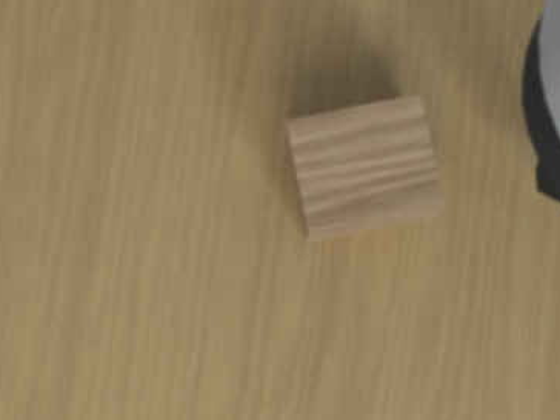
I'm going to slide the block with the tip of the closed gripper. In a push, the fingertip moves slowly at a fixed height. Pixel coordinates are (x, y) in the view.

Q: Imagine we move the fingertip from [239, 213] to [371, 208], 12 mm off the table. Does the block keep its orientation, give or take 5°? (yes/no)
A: no
